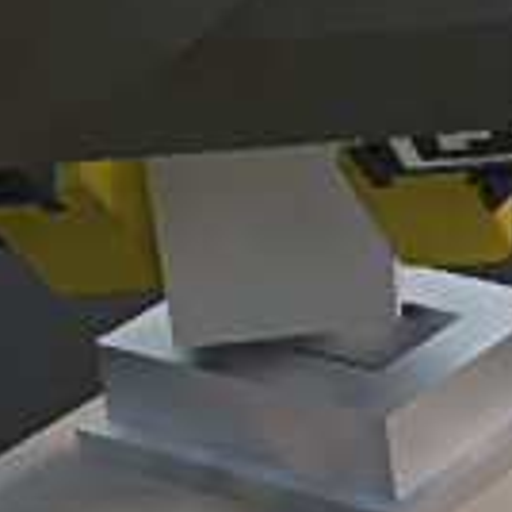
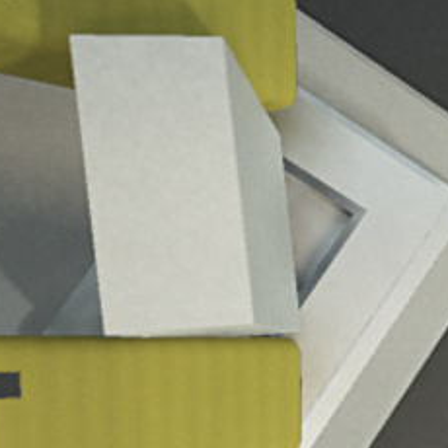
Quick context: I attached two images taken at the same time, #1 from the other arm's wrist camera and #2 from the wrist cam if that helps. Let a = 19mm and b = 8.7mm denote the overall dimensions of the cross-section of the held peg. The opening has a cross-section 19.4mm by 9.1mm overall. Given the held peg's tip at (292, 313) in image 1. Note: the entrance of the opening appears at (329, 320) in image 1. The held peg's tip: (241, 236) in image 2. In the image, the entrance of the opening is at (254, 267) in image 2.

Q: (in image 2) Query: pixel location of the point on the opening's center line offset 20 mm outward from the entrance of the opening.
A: (216, 247)
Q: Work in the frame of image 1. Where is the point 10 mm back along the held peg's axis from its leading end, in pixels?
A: (276, 207)
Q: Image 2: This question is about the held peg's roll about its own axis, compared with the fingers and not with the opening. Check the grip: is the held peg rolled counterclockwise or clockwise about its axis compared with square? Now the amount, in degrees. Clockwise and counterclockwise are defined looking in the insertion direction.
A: 5° counterclockwise
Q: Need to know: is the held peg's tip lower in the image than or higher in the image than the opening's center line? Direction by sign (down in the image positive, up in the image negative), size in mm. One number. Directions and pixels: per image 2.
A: -3
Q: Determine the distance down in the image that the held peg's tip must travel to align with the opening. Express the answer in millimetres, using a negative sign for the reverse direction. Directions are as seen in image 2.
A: 3
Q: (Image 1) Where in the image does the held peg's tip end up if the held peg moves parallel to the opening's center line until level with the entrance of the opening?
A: (294, 327)
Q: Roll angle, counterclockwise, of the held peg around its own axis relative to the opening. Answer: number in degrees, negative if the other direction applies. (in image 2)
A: 38
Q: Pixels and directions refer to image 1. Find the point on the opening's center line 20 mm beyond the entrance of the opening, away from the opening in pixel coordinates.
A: (299, 108)
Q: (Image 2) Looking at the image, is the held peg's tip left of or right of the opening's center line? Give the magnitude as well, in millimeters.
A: 1 mm left
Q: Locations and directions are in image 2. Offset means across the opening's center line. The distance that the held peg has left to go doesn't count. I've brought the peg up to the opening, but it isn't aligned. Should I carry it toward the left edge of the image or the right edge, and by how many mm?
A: The right edge, 1 mm
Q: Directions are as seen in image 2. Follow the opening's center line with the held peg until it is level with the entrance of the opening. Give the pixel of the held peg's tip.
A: (243, 238)
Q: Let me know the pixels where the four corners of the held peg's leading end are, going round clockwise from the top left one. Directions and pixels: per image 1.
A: (187, 303), (405, 278), (399, 323), (174, 349)
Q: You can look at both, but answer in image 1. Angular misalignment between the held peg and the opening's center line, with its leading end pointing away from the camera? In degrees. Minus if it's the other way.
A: 0
